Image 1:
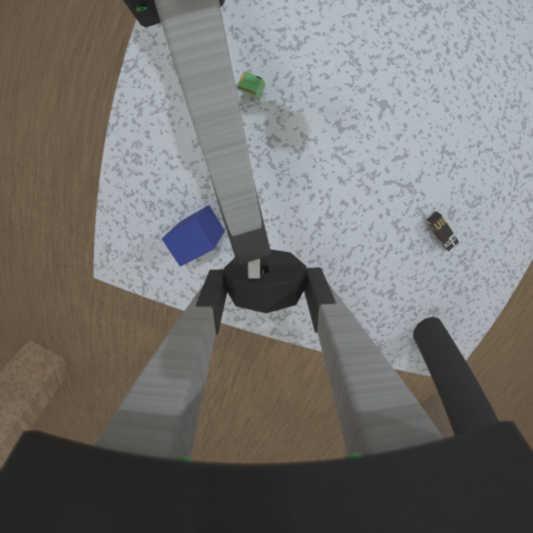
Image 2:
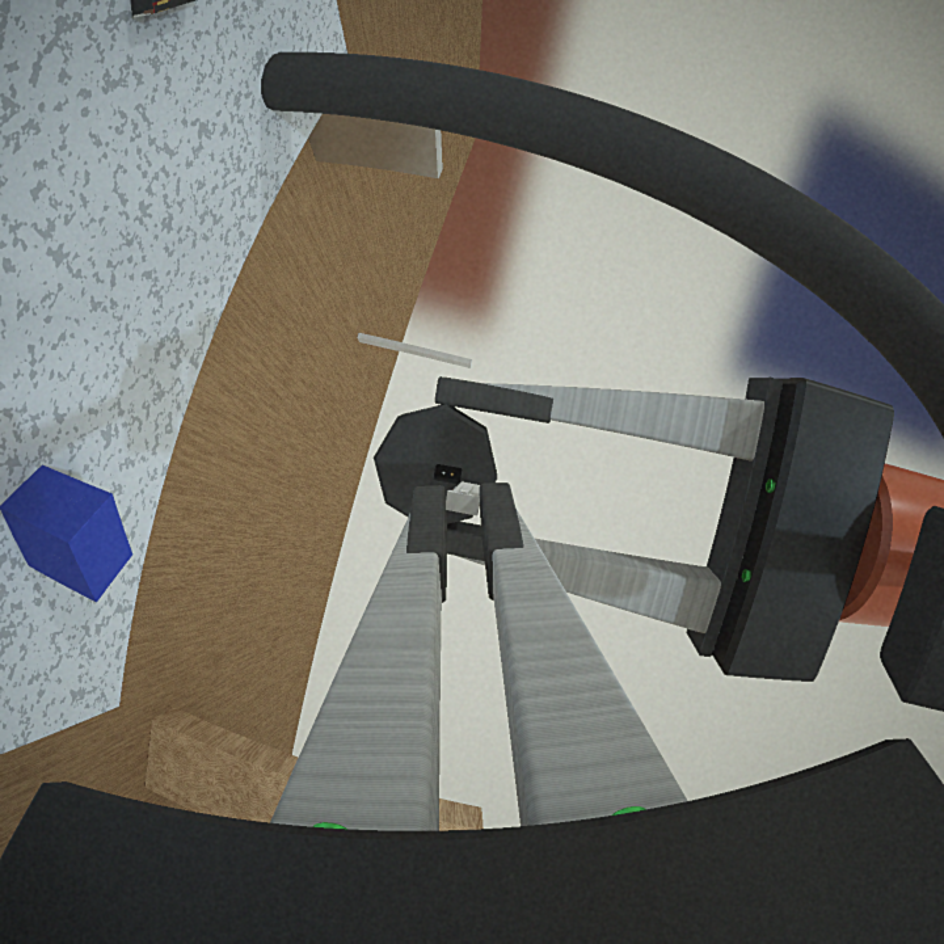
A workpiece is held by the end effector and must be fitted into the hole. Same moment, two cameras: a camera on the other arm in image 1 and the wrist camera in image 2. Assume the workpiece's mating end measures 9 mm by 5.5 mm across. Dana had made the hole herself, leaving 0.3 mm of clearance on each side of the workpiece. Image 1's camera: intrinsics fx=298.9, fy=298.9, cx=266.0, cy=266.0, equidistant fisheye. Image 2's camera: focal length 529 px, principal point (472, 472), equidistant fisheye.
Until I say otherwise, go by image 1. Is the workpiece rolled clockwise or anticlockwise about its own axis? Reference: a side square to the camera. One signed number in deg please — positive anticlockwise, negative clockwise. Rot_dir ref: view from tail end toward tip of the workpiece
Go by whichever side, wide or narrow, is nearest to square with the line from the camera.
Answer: -2
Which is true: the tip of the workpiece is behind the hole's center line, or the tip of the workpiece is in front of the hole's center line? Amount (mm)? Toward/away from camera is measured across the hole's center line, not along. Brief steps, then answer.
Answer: Tip at (254, 275), hole at (262, 269)
Gap along the axis ≈ 1.9 mm
Pushed straight in, it lands at (254, 278)
Its miss has a component of 9.1 px toward the viewer
Scale that way ≈ 0.96 px/mm
Offset = 9.1 / 0.96 = 9.5 mm
Answer: 9.5 mm in front
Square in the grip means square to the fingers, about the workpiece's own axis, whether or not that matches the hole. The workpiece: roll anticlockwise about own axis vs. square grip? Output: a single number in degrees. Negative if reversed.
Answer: -12
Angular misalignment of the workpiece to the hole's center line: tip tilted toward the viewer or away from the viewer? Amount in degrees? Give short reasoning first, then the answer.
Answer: Tip at (254, 275)
10 mm back along its center line: (253, 255)
If it were straight, that would be at (253, 257)
The difference has a component of 1.2 px away from the viewer
At about 0.91 px/mm, that's 1.2 / 0.91 = 1.3 mm
Its tail end leans asin(1.3 / 10) = 7° that way, so its tip points toward the viewer
Answer: 7° toward
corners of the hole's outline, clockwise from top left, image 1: (257, 264), (268, 264), (268, 273), (257, 273)
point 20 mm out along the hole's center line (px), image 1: (262, 233)
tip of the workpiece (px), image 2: (472, 491)
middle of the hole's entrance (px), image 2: (447, 474)
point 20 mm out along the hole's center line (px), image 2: (443, 485)
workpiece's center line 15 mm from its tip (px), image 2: (465, 500)
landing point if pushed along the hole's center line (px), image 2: (472, 490)
